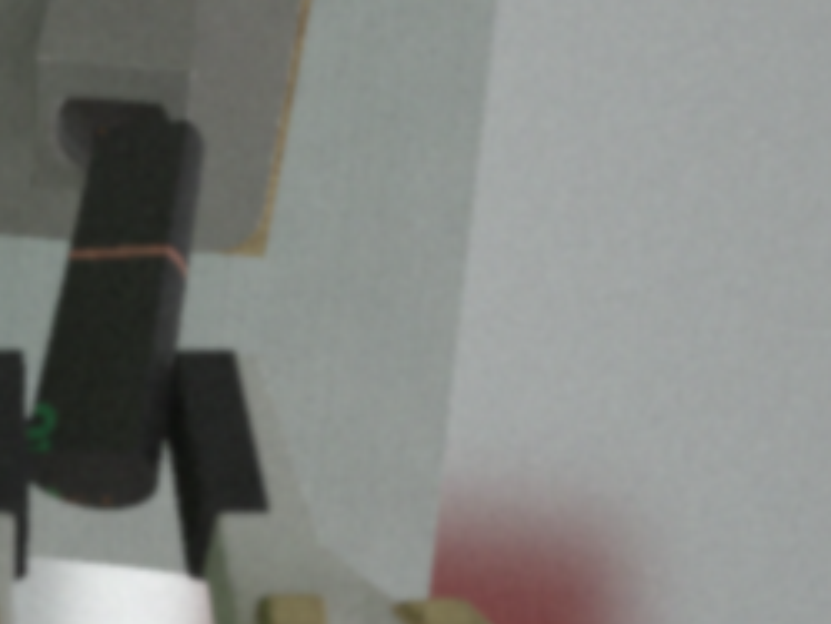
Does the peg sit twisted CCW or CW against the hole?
It sits twisted 16.0° CCW.
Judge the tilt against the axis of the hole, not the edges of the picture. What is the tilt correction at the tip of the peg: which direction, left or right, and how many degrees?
Left, 3.7°
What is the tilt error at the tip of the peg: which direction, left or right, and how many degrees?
Right, 3.7°
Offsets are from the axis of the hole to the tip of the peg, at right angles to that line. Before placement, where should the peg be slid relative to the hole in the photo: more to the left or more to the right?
It should be slid more to the left.
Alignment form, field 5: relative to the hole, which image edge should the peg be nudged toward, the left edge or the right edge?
Left edge
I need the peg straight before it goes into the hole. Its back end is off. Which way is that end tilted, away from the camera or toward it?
Away from the camera.
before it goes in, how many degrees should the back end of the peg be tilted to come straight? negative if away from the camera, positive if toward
+11.3°
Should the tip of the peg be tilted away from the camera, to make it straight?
Yes
